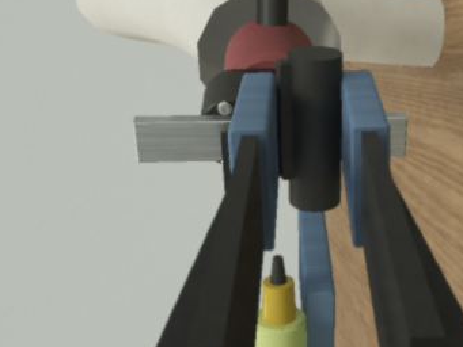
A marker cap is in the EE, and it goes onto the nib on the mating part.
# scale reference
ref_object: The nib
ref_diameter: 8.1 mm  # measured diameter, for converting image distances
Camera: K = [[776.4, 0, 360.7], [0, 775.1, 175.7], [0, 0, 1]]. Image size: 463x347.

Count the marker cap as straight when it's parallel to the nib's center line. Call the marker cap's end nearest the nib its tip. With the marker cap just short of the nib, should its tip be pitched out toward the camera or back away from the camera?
Out toward the camera
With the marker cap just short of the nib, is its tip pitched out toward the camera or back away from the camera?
Back away from the camera
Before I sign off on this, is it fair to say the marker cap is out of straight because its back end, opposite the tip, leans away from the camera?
No
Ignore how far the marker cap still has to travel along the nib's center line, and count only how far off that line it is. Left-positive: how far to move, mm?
8.8 mm
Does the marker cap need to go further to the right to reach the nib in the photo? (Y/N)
N
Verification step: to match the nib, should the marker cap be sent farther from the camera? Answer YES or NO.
NO
